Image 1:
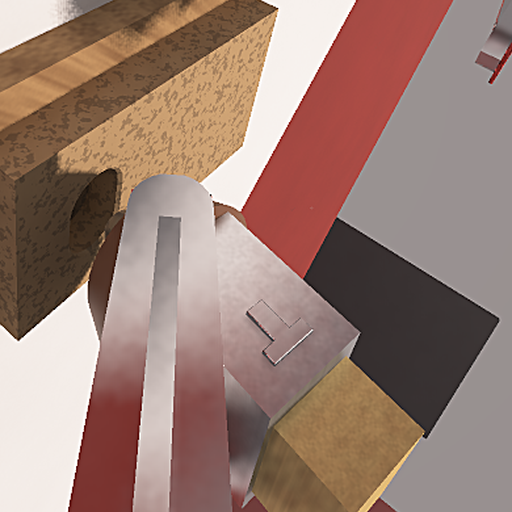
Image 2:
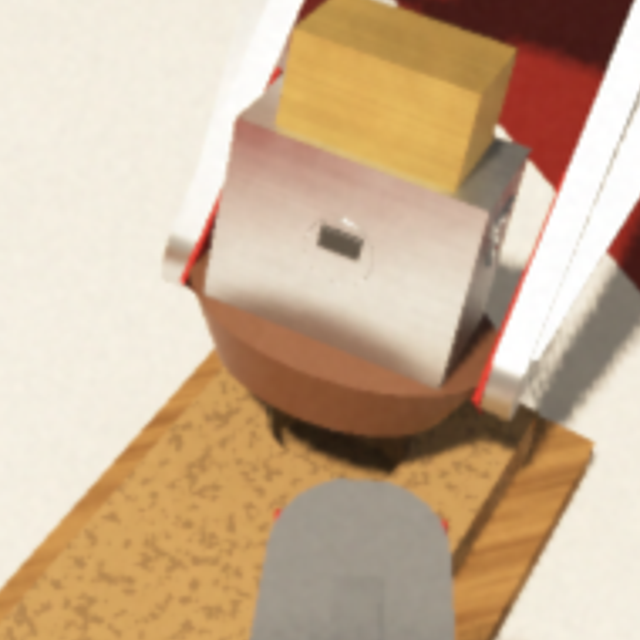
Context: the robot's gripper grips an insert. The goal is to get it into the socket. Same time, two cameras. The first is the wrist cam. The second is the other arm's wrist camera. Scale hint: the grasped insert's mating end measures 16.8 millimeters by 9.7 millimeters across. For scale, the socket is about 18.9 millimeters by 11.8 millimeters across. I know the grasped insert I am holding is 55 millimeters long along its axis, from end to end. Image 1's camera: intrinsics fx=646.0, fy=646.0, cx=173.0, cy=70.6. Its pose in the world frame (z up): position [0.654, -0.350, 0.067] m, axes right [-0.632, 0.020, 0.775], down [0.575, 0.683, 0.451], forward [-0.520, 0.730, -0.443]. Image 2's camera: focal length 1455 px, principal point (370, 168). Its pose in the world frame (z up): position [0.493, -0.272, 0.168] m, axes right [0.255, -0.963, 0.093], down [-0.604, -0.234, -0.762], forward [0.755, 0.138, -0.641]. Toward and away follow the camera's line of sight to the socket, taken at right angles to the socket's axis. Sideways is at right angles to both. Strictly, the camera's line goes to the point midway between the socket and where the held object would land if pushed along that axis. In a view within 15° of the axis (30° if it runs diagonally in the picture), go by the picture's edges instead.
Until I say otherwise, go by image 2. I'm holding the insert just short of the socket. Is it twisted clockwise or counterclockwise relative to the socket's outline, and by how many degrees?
Counterclockwise, 6 degrees.
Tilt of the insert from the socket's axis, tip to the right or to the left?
left
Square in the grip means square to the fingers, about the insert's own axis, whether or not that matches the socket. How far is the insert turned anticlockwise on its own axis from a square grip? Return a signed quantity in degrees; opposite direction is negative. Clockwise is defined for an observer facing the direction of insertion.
0
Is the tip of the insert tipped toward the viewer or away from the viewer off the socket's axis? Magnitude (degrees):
toward, 10°
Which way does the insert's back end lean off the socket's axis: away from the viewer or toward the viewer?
away
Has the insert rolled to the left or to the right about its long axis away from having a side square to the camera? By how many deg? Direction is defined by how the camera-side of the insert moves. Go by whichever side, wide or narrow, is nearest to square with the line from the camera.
left, 15°
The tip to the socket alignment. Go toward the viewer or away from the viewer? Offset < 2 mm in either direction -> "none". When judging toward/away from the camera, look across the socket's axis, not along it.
none
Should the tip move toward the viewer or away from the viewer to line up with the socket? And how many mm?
away, 0.4 mm
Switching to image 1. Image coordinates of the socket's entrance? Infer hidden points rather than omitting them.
(96, 213)
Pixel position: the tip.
(117, 229)
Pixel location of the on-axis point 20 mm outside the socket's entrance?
(184, 280)
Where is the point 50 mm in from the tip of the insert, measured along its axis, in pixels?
(339, 472)
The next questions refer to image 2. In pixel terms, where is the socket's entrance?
(338, 430)
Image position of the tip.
(321, 410)
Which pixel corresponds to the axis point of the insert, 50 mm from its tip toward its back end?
(399, 76)
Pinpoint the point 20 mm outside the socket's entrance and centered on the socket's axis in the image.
(350, 326)
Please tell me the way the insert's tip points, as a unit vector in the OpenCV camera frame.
[-0.20, 0.84, 0.50]
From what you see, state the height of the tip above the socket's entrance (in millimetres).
4.1 mm
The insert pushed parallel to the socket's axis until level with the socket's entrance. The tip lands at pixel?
(318, 431)
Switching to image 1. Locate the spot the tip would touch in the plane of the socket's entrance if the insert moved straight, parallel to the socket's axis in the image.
(101, 217)
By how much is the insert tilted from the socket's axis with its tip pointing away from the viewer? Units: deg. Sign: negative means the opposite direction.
7
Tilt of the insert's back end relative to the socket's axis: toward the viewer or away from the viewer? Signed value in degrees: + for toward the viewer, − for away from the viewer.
7
